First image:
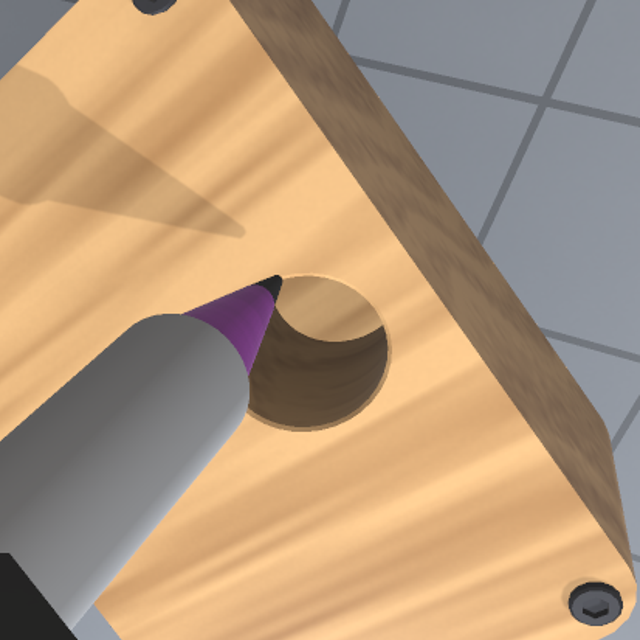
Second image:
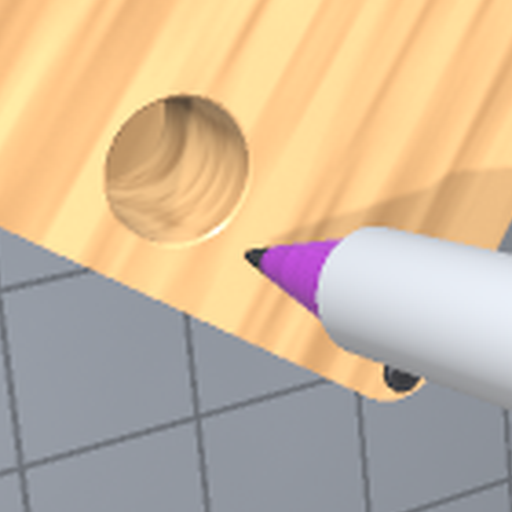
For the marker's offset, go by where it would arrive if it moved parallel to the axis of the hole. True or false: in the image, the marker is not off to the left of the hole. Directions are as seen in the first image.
False

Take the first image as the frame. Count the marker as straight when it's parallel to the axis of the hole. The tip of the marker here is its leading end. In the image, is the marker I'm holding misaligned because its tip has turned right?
Yes

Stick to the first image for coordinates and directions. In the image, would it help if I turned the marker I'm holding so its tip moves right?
No

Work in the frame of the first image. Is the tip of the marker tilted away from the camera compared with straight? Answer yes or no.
no

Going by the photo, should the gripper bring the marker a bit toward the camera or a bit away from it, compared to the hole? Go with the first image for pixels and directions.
A bit away from the camera, 10 mm.

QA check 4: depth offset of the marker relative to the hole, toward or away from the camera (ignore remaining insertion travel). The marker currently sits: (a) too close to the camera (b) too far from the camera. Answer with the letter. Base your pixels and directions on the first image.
a

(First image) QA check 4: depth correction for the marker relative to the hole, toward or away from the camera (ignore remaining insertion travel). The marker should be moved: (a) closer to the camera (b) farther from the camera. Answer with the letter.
b
